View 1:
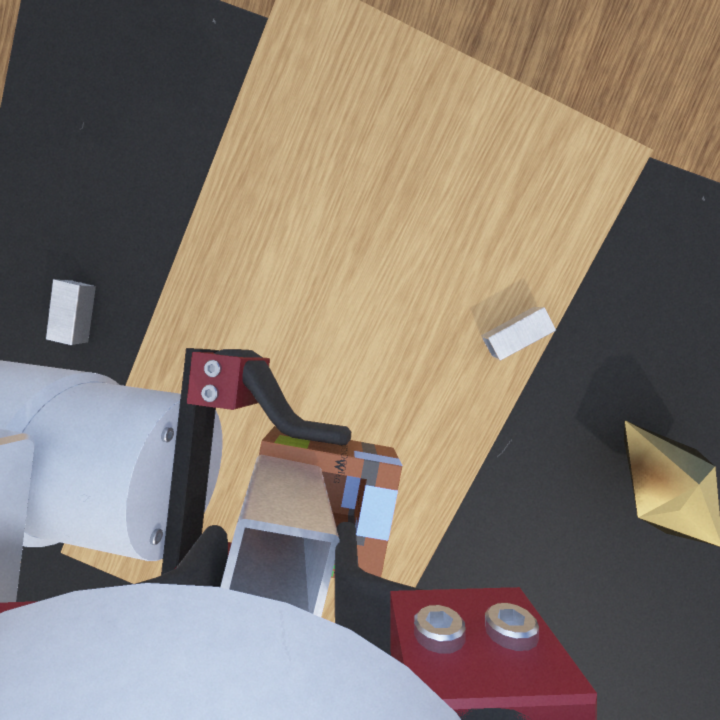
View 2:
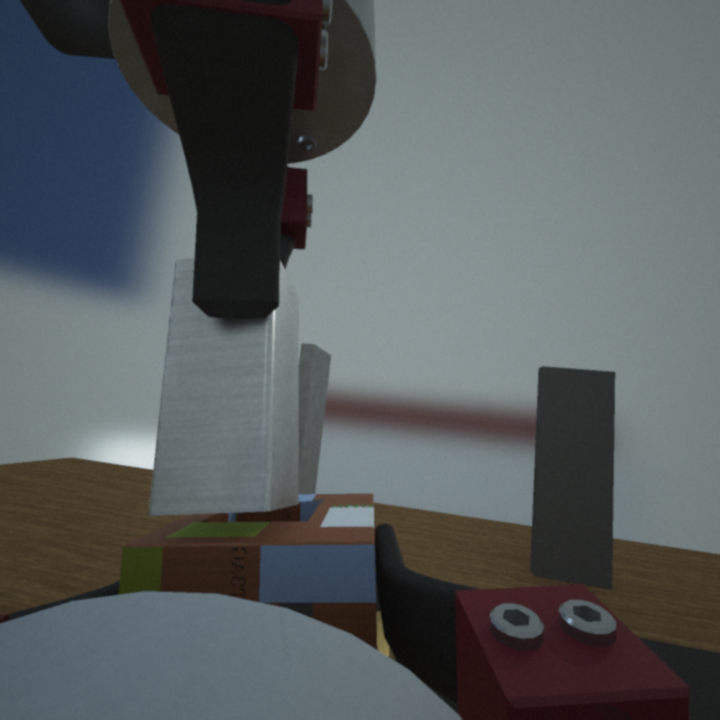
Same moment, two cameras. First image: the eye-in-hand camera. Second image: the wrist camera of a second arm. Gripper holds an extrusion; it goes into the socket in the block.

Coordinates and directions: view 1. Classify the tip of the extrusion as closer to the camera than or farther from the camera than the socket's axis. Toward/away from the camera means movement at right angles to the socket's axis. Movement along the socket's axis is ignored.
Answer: Closer
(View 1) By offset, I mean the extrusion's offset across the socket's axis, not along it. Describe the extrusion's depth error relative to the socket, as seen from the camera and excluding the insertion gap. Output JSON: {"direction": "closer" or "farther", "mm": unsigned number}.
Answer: {"direction": "closer", "mm": 1.9}
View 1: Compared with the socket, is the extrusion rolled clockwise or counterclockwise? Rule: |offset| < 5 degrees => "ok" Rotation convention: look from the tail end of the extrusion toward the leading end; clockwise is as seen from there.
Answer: ok
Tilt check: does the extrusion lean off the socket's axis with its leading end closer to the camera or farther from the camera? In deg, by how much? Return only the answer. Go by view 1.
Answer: Farther, 2.0 degrees
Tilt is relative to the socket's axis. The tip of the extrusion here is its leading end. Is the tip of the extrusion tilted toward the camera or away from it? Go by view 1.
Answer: away
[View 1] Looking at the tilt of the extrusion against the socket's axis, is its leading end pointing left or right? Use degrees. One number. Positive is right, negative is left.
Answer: -7.4
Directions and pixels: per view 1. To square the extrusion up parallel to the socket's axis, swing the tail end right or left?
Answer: Left
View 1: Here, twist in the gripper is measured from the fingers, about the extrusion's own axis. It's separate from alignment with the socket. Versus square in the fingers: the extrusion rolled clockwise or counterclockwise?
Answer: Clockwise
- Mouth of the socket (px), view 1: (328,505)
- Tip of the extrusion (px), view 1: (282,492)
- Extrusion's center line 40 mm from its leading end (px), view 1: (278,562)
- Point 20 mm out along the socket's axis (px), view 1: (325,535)
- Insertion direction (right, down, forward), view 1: [-0.03, -0.02, 1.00]
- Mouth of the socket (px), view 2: (267,510)
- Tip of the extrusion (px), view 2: (231,509)
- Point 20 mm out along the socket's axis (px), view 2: (269,415)
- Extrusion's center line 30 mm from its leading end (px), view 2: (239,349)
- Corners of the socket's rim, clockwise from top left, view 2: (199,522), (236,502), (321,501), (307,521)
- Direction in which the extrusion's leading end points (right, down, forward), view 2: [0.04, 0.95, -0.30]
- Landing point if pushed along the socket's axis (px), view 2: (230,528)
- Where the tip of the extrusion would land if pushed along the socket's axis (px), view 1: (284,488)
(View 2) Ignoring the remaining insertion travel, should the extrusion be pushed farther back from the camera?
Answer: Yes.
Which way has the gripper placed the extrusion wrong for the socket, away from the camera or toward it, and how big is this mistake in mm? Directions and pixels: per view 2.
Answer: Toward the camera, 13.3 mm.
